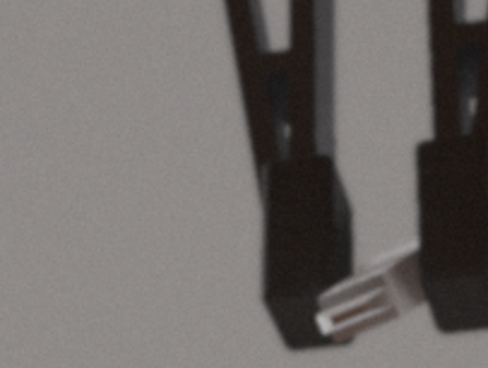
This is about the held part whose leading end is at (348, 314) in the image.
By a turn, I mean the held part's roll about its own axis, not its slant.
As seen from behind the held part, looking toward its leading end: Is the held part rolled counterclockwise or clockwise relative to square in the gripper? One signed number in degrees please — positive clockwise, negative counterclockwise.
16
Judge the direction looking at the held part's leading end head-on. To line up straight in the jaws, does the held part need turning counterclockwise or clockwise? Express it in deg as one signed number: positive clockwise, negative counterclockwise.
16
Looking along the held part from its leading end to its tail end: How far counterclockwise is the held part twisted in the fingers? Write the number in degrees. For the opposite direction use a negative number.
16
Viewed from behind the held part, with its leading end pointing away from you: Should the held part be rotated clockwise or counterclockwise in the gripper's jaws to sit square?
Counterclockwise
